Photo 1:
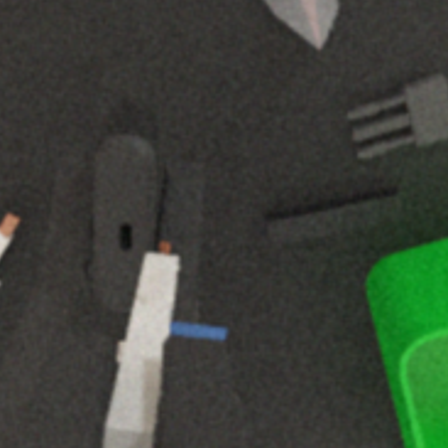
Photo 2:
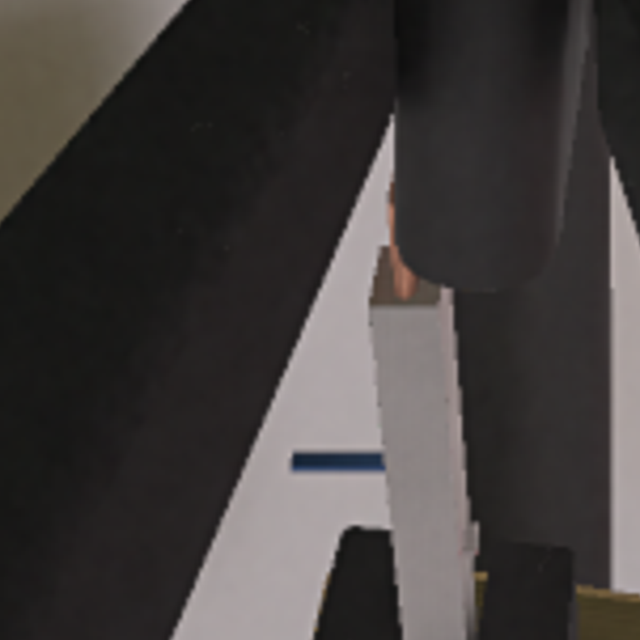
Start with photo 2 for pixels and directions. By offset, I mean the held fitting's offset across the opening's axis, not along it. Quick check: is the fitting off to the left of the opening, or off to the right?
It's off to the left.
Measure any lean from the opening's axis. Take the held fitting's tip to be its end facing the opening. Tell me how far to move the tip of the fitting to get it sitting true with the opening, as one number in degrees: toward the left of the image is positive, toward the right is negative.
-4°
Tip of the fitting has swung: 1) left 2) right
1
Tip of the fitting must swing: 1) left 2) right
2
